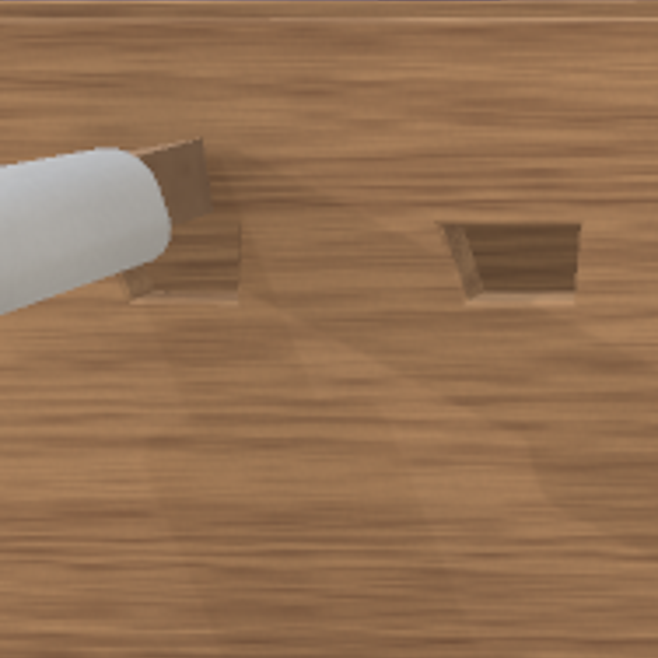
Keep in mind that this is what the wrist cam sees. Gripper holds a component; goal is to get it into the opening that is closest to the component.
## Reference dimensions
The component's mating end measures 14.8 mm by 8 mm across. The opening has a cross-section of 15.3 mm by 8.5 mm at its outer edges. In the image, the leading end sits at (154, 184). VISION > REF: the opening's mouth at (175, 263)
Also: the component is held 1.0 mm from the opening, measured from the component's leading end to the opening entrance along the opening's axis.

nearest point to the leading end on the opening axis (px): (169, 266)
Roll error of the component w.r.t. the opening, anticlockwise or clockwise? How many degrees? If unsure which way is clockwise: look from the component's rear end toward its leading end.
10 deg anticlockwise
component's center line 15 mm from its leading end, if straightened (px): (57, 214)
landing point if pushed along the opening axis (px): (160, 182)
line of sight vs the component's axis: 36 deg
